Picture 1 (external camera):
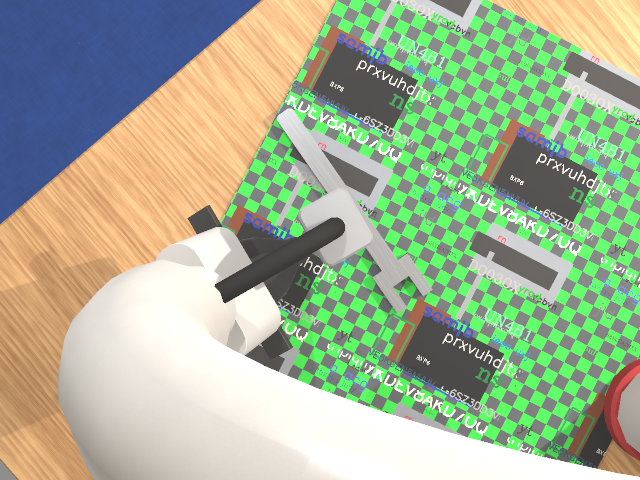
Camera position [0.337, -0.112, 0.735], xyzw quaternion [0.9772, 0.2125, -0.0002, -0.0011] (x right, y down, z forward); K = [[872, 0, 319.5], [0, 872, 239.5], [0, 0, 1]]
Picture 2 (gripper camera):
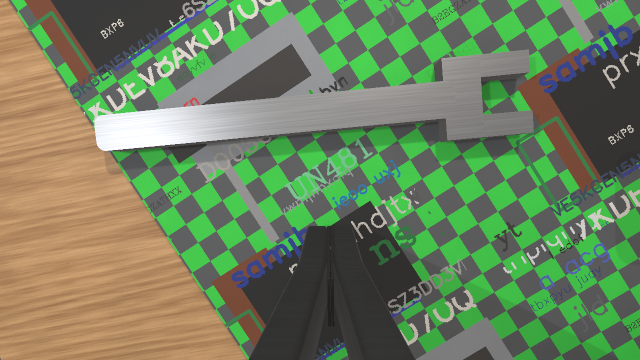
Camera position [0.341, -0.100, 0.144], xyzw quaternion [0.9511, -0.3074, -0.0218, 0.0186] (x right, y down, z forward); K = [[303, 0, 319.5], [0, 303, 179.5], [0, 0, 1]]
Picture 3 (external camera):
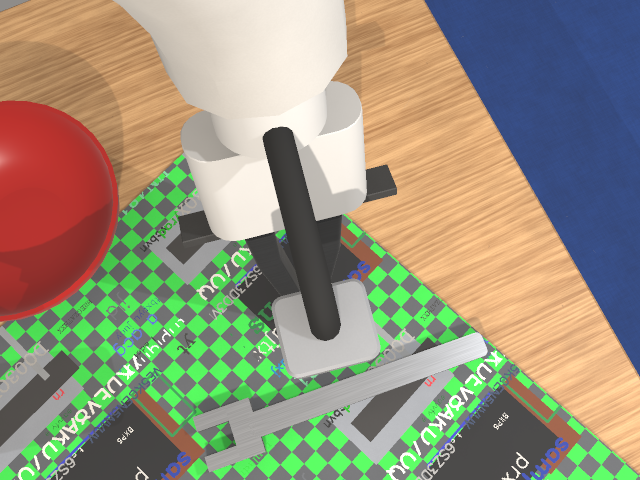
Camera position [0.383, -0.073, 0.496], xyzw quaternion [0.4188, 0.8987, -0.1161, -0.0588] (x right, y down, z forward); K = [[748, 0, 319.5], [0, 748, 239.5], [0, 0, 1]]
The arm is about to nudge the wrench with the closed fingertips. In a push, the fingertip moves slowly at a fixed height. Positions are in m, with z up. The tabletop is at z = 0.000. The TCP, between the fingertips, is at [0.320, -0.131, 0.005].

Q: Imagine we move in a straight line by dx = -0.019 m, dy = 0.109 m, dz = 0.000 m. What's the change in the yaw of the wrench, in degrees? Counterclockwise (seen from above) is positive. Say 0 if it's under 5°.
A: -19

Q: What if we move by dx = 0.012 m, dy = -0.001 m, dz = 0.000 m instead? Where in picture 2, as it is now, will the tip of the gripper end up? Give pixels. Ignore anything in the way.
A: [352, 233]
